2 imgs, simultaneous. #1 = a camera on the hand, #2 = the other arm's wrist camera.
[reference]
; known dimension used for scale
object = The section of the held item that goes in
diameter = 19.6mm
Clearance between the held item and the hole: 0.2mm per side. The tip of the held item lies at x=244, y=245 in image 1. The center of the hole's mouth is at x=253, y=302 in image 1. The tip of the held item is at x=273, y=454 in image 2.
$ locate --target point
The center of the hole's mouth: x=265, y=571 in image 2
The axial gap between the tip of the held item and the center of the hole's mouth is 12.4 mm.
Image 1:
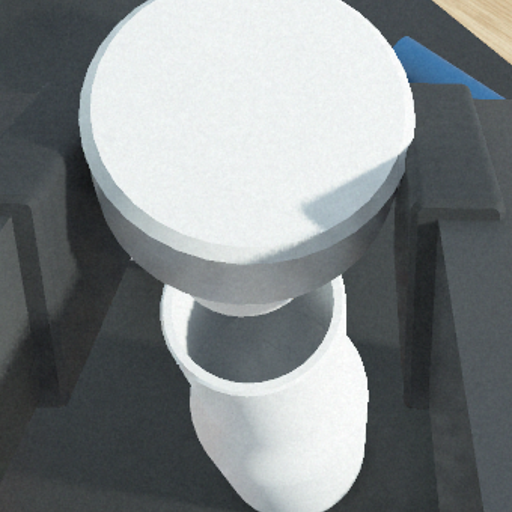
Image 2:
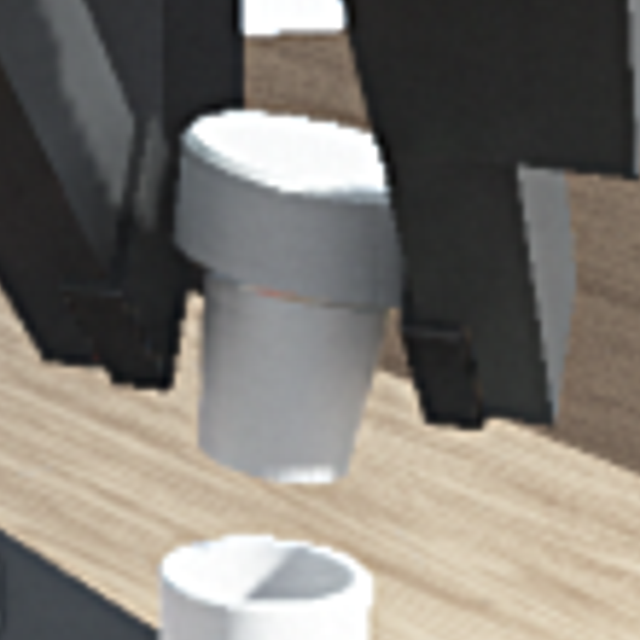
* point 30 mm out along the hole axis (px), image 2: x=273, y=295
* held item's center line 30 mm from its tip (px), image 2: x=315, y=176

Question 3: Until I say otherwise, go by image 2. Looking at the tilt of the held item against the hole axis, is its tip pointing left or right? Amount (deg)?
left, 7°

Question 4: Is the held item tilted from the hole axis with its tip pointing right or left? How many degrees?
left, 7°

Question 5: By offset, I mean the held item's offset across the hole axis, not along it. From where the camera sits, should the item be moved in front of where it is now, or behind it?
in front

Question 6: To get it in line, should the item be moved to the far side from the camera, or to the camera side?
To the camera side, 2 mm.

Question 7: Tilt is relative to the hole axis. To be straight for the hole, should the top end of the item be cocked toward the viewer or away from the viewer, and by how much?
Away from the viewer, 2°

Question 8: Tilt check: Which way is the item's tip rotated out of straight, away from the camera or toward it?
The tip is rotated 2° away from the camera.
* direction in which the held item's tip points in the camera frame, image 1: [-0.14, 0.45, 0.88]
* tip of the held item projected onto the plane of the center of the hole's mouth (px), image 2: x=270, y=564
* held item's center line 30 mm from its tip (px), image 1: x=251, y=115
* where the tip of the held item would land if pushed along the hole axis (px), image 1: x=254, y=283
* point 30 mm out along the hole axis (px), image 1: x=223, y=198
